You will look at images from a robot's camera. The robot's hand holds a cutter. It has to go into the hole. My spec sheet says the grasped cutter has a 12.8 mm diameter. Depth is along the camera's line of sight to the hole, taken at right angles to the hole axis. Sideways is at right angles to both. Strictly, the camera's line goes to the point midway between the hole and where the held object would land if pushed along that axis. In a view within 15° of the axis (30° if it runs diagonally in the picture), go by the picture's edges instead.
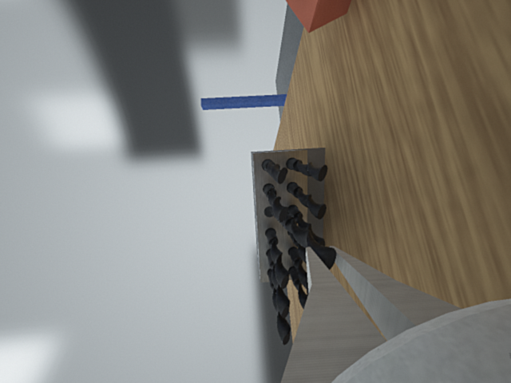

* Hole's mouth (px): [269, 211]
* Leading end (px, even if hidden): [275, 210]
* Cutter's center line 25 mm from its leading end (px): [281, 215]
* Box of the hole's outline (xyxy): [263, 206, 275, 217]
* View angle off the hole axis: 20.3°
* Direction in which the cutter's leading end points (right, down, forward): [-0.13, -0.11, 0.99]

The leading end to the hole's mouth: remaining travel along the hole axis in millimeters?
Unclear from this far: roughly 0 to 22 mm. A closer look would settle it.
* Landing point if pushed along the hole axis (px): [274, 207]

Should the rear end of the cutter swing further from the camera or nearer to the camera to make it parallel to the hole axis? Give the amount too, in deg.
4.0° further

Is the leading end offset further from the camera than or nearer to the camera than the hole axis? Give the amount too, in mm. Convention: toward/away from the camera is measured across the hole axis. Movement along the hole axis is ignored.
3.2 mm nearer
